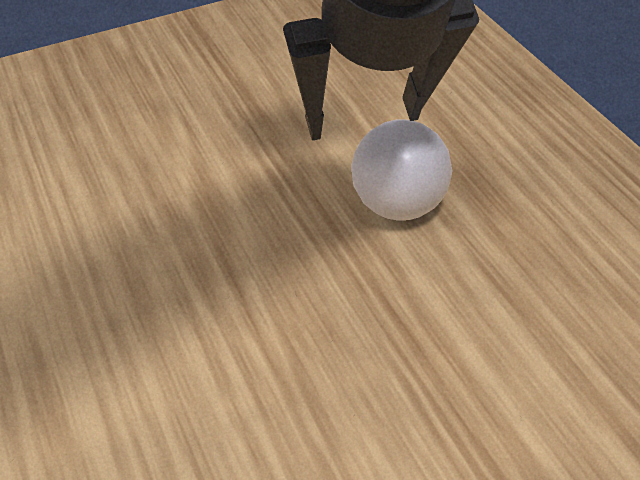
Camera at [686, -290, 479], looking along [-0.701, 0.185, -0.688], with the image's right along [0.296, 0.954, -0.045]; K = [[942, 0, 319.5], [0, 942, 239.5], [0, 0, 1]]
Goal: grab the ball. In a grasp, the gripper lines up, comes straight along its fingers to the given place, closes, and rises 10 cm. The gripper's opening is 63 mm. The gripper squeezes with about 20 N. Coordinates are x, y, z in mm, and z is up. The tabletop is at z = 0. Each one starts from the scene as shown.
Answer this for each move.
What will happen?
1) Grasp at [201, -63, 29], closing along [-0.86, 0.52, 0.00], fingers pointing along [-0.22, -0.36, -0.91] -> A finger catches its edge, and pushes it aside.
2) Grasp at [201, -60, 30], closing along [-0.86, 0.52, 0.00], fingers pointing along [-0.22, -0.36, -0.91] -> A finger catches its edge, and pushes it aside.
